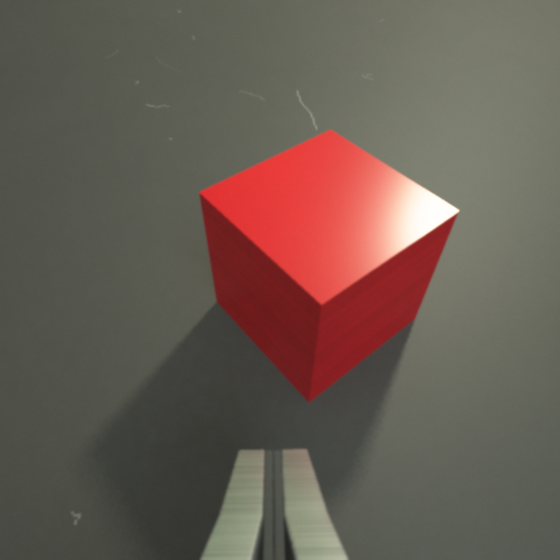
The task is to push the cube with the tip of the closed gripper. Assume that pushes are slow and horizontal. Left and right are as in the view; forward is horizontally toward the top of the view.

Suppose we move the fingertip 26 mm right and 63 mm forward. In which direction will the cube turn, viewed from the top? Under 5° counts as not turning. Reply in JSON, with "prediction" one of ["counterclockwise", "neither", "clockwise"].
{"prediction": "counterclockwise"}
